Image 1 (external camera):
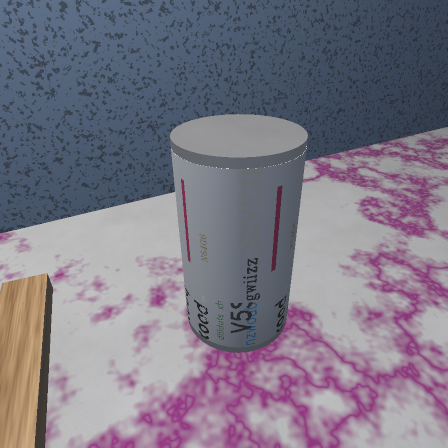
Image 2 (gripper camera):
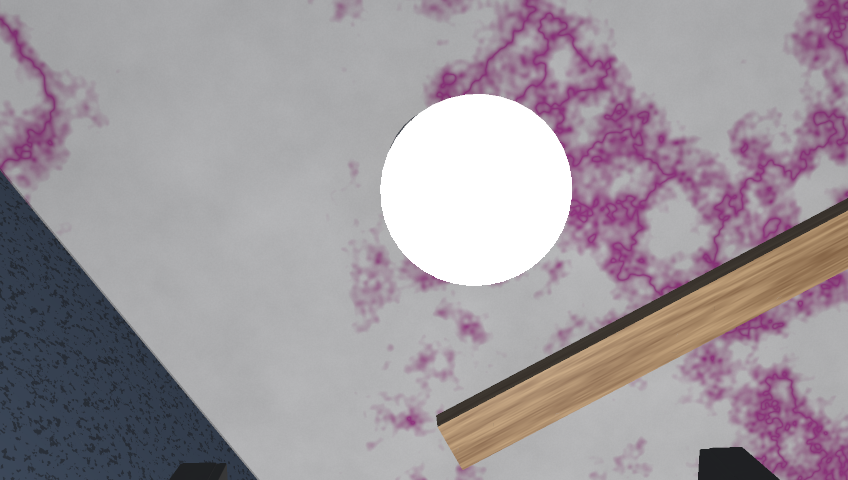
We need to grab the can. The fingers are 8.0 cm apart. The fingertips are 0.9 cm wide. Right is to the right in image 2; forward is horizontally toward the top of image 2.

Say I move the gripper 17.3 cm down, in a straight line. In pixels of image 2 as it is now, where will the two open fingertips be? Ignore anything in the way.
[331, 269] and [519, 265]

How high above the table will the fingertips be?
7.1 cm

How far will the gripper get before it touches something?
All the way
